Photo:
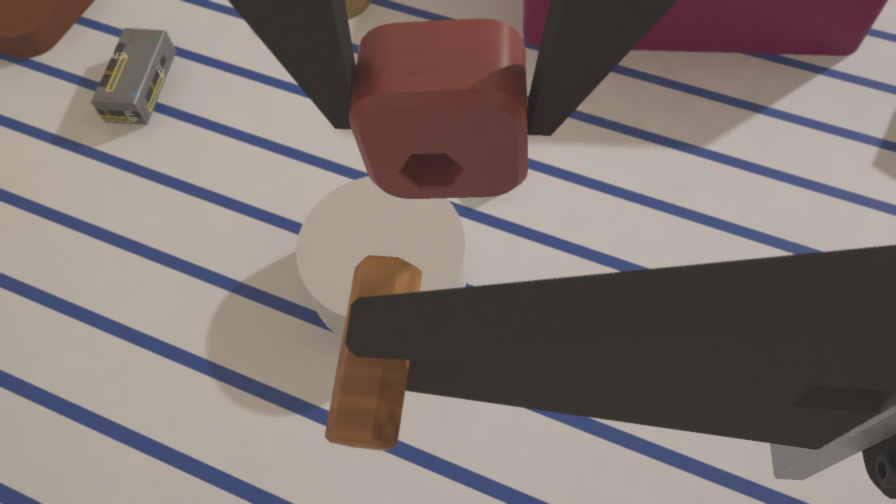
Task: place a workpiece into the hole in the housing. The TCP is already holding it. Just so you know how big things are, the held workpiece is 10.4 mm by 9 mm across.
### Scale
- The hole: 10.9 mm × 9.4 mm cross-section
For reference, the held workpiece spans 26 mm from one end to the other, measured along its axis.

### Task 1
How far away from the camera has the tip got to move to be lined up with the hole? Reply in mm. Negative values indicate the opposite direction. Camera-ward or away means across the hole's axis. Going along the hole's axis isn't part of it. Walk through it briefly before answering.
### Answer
Tip at [389, 264], hole at [432, 171]
Gap along the axis ≈ 20.6 mm
Pushed straight in, it lands at [399, 153]
Its miss has a component of 15.4 px nearer to the camera
Scale that way ≈ 3.57 px/mm
Offset = 15.4 / 3.57 = 4.3 mm
Final answer: 4.3

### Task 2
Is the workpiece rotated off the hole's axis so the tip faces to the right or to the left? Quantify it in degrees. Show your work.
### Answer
Tip at [389, 264]
20 mm back along its center line: [367, 399]
If it were straight, that would be at [377, 394]
The difference has a component of 10.1 px to the left
At about 7.29 px/mm, that's 10.1 / 7.29 = 1.4 mm
Its rear end leans asin(1.4 / 20) = 4° that way, so its tip points to the right
Final answer: 4° right

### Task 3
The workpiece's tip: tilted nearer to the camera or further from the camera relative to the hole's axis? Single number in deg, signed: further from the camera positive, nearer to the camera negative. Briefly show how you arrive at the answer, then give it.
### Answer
If it were straight, the workpiece would be seen about 62° from end-on
It's seen about 72° from end-on
Its rear end leans 72 - 62 = 10° further from the camera, so its tip points nearer to the camera
Final answer: -10
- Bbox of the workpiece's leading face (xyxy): [362, 255, 416, 274]
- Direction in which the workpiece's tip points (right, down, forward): [0.12, -0.93, 0.34]
